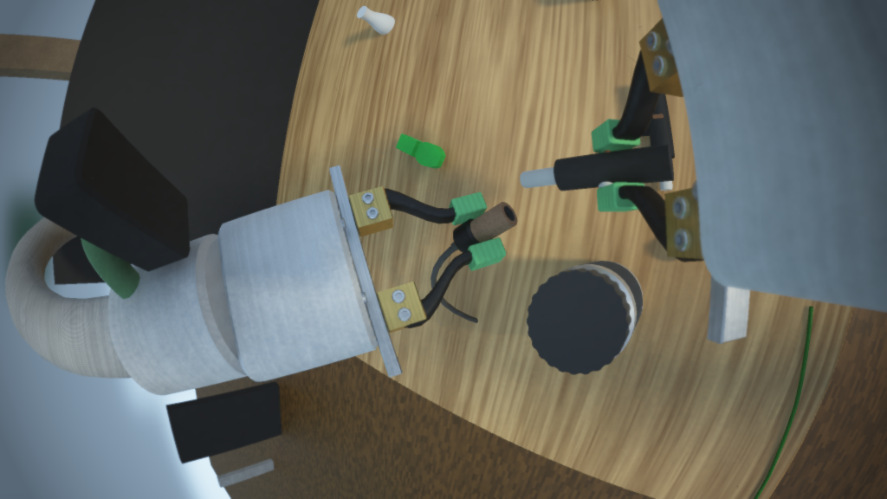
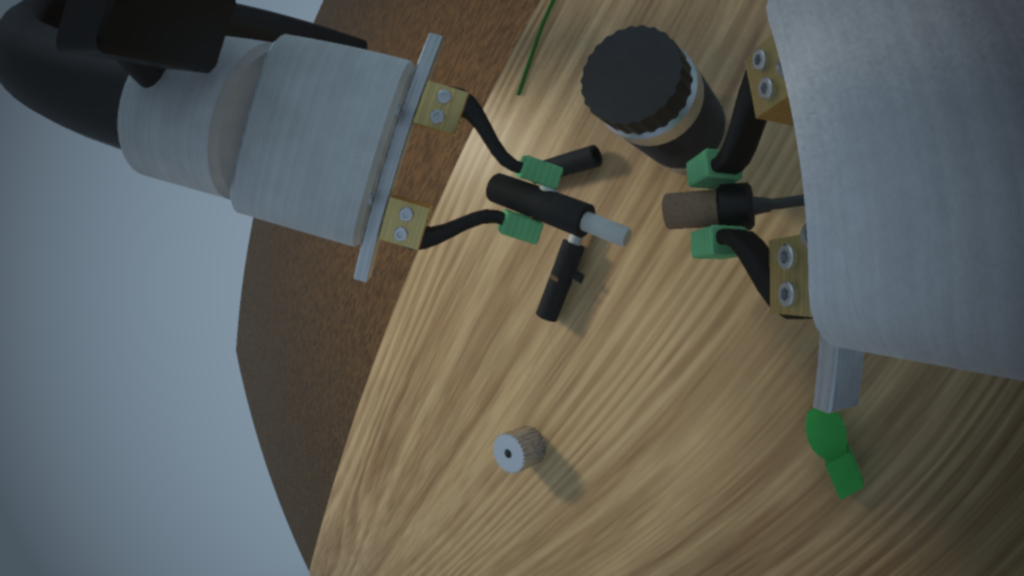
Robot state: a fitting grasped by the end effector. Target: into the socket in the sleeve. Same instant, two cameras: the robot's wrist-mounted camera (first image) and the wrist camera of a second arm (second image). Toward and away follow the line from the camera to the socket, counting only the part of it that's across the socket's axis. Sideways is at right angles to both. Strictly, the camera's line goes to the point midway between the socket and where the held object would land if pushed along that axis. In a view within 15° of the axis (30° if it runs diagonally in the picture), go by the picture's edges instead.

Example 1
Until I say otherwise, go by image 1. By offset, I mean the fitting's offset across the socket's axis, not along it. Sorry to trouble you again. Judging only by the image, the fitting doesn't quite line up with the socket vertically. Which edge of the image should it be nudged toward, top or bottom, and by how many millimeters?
Bottom, 9 mm
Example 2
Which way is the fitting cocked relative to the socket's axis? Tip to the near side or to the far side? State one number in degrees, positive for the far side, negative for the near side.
10.6
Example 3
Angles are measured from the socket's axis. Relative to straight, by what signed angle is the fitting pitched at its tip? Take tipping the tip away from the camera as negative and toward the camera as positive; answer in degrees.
-10.6°
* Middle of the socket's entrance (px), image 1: [509, 213]
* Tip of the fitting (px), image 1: [523, 180]
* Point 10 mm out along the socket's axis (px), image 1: [526, 202]
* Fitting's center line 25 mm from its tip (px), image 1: [576, 173]
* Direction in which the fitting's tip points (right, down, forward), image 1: [-0.73, 0.01, 0.68]
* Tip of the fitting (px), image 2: [627, 237]
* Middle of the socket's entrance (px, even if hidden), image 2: [666, 211]
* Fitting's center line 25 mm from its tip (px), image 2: [570, 215]
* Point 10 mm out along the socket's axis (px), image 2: [640, 213]
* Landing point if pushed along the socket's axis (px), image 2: [665, 235]
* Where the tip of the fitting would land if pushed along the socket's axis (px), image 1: [499, 196]
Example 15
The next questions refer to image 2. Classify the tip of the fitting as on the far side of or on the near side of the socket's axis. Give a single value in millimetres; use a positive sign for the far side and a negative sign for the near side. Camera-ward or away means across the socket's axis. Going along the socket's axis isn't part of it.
-4
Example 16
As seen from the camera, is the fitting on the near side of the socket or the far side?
near
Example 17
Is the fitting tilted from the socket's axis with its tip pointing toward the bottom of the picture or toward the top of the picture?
Down
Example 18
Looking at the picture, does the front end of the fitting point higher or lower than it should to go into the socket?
lower
